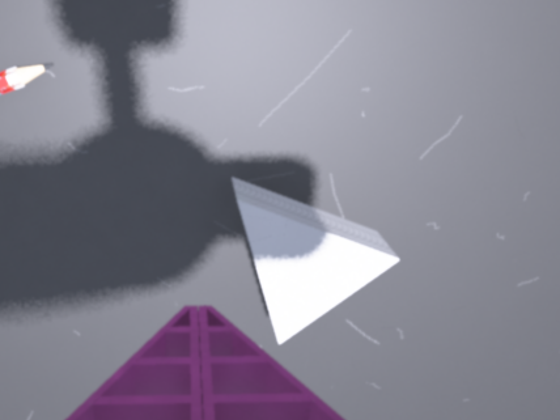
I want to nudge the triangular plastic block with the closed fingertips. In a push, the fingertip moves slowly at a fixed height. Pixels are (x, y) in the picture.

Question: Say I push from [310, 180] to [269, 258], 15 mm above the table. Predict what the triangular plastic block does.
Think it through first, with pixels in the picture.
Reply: In the picture, it goes mostly down.
The center of mass is at [299, 255].
The push's line passes left of the center of mass.
Pushing down, left of the center of mass, turns it counterclockwise.
Answer: It slides, and turns counterclockwise by about 35° (seen from above).
